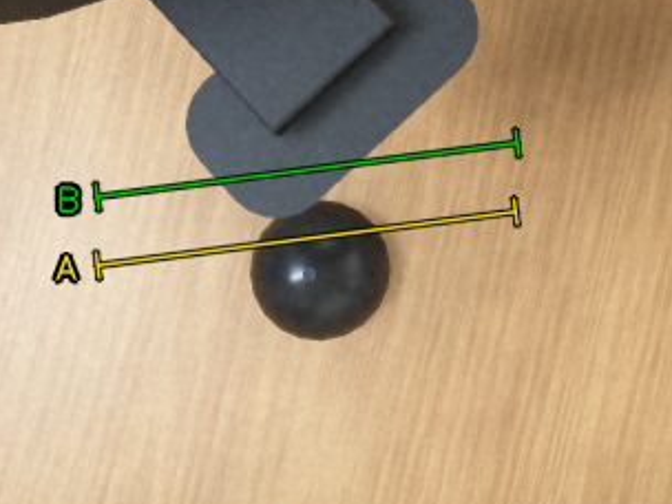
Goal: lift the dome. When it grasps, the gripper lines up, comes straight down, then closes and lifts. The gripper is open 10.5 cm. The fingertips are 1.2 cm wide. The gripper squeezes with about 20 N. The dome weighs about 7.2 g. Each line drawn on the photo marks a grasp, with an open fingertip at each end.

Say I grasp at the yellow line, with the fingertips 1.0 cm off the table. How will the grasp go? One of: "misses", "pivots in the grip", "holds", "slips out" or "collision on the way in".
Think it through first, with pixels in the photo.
Open fingertips: [97, 265] and [515, 211]
Way in: clear.
The fingers overlap it by 0.8 cm from their tips.
They meet a corner or a slope.
That's too steep for friction to hold.
Answer: slips out
